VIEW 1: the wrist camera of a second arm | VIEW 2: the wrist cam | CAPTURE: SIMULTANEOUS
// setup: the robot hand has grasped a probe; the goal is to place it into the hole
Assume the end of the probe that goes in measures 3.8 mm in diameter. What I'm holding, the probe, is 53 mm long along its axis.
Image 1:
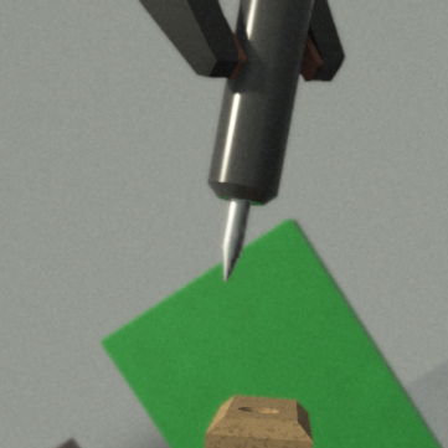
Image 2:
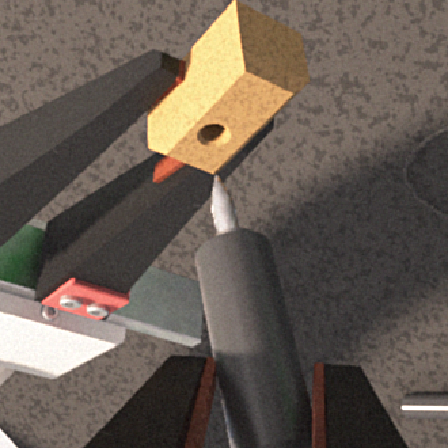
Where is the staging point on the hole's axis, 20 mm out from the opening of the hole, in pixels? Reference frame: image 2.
(221, 217)

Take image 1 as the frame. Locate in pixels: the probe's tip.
(226, 281)

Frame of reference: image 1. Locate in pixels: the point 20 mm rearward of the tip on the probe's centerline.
(246, 166)

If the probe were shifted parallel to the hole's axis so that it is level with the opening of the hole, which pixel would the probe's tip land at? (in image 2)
(209, 92)

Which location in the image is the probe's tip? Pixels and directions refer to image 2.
(216, 176)

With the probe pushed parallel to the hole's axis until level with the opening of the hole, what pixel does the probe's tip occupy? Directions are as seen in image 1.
(217, 399)

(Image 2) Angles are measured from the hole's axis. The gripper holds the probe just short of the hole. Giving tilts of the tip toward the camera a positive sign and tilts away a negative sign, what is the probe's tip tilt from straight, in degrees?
+2°

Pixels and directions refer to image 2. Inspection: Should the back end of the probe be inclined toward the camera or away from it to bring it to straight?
The back end should be inclined 2° toward the camera.

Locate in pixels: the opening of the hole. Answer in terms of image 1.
(258, 410)

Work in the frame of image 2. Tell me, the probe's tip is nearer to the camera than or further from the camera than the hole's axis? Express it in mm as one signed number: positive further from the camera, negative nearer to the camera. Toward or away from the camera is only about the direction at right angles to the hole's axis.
-11.8

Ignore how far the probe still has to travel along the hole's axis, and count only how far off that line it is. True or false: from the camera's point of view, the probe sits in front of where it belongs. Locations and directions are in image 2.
True

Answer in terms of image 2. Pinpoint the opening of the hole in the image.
(213, 135)

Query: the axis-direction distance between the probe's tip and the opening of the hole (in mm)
20.4

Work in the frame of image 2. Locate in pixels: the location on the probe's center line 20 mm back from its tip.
(238, 274)

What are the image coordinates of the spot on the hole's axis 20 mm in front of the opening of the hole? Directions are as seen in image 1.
(267, 287)

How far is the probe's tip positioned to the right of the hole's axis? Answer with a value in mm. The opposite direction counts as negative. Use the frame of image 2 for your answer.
-0.2

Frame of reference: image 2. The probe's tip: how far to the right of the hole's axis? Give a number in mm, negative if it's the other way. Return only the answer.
-0.2

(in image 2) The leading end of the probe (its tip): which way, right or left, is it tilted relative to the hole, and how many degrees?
Left, 6°

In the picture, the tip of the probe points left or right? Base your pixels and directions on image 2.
left
